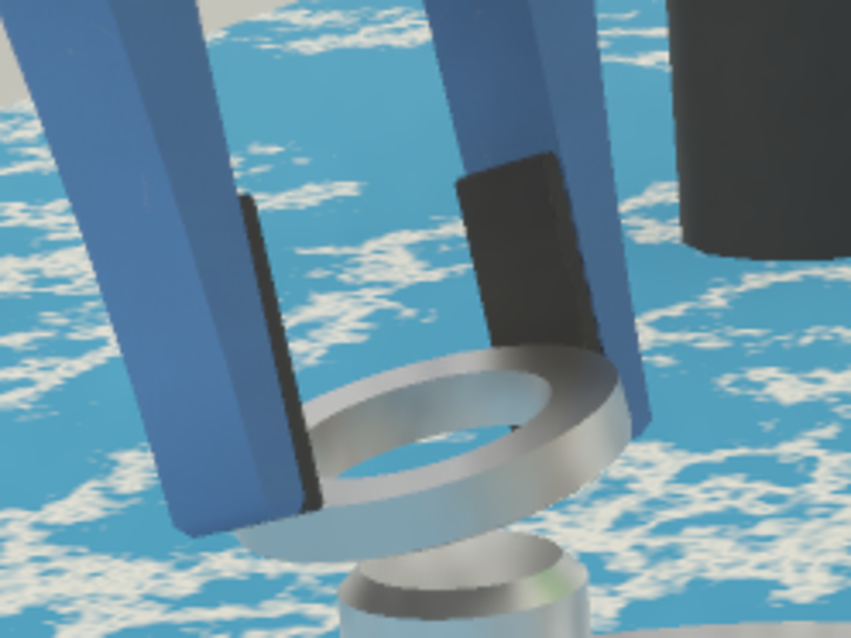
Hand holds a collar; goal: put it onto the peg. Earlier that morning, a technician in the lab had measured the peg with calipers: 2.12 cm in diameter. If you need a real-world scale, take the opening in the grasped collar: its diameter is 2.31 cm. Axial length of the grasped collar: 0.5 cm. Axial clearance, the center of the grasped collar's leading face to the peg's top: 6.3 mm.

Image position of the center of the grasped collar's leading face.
[435, 479]
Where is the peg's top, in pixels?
[461, 559]
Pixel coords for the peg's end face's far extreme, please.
[459, 531]
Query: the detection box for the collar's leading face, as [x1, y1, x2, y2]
[236, 399, 631, 565]
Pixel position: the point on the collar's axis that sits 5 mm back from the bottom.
[420, 425]
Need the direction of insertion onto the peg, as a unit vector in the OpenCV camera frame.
[0.04, 0.97, 0.24]
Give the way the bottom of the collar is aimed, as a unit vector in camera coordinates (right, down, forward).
[0.22, 0.92, 0.32]
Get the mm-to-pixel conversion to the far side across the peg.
3.4
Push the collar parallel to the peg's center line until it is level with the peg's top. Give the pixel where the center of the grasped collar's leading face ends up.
[440, 550]
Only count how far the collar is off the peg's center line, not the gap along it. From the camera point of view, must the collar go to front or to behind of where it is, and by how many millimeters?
To front, 3 mm
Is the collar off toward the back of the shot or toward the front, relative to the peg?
Toward the back
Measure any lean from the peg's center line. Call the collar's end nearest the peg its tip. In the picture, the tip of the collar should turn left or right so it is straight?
left
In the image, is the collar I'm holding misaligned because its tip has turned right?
Yes
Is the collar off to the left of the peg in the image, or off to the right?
It's off to the left.
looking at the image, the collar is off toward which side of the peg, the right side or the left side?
the left side
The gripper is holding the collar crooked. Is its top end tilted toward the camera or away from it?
toward
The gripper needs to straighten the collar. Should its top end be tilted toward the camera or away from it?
away
